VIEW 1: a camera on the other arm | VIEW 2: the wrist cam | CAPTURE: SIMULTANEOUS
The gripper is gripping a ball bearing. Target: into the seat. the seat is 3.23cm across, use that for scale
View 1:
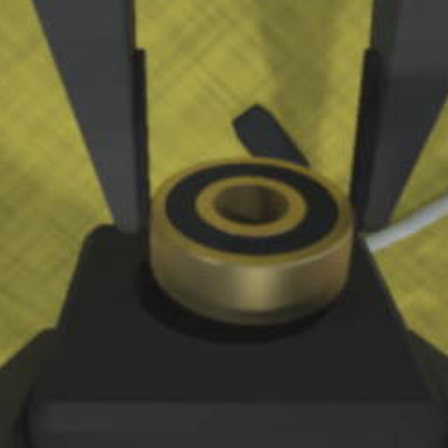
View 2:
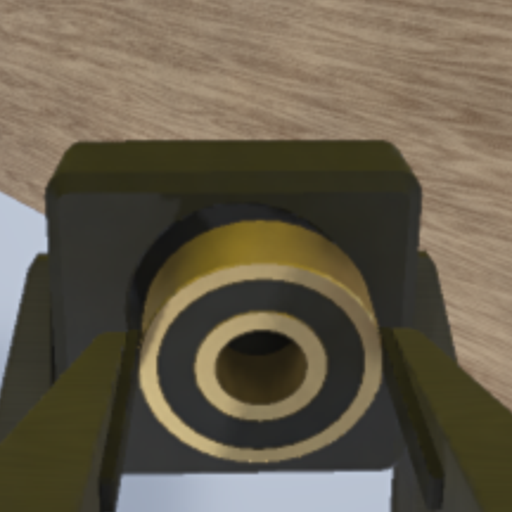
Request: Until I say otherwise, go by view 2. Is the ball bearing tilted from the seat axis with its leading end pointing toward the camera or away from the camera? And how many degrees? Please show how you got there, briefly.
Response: If it were straight, the ball bearing would be seen about 31° from end-on
It's seen about 36° from end-on
Its rear end leans 36 - 31 = 5° away from the camera, so its leading end points toward the camera
Answer: Toward, 5°
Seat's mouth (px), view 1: (234, 277)
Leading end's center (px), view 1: (248, 256)
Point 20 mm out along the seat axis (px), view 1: (237, 165)
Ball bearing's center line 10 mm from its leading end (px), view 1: (250, 204)
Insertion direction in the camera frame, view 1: [0.00, 0.92, 0.39]
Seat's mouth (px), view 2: (241, 310)
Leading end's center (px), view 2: (258, 320)
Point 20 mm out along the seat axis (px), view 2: (245, 395)
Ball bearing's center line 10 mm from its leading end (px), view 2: (261, 367)
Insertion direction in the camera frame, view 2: [-0.03, -0.28, 0.96]
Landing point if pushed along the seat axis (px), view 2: (256, 307)
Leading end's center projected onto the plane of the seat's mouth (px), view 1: (247, 275)
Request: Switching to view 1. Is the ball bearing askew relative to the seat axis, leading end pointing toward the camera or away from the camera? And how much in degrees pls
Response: Away, 5°
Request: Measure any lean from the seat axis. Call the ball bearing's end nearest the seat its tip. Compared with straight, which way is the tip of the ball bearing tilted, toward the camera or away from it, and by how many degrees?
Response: Away from the camera, 5°
